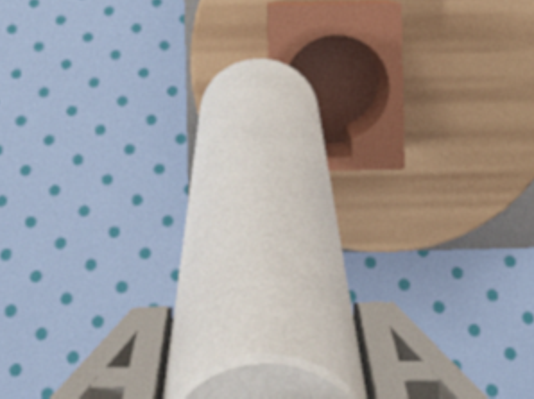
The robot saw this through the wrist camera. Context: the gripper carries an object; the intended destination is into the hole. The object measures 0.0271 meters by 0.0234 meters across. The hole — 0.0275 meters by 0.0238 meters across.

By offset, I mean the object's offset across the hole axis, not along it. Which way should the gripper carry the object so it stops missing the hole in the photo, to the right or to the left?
It should carry it to the right.

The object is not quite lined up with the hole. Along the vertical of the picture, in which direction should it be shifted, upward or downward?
Upward

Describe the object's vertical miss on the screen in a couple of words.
Too far down

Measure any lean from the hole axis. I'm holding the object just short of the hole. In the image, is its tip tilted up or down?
Up

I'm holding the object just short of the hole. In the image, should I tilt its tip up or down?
Down

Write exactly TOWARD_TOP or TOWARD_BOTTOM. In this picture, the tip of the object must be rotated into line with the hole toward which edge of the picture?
TOWARD_BOTTOM
